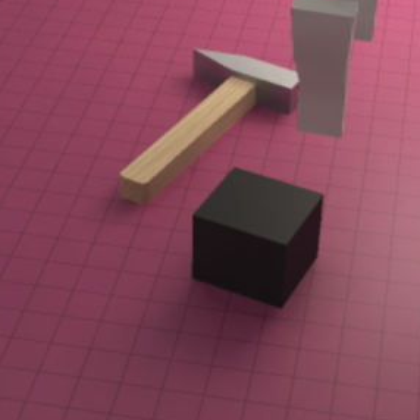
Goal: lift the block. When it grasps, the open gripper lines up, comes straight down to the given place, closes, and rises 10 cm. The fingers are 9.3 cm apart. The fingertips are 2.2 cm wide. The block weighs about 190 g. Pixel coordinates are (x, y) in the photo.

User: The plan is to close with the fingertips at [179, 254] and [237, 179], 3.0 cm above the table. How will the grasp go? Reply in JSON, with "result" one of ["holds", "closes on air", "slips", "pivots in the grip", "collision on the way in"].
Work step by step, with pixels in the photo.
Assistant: Way in: clear.
The fingers overlap it by 2.4 cm from their tips.
Width at the pads: 6.0 cm
Once gripped, the pads press on it head-on.
Weight: about 190 g
Center of mass: [257, 236], 3.1 cm horizontally from the middle of where it's gripped
The pads can hold that.
Answer: {"result": "holds"}
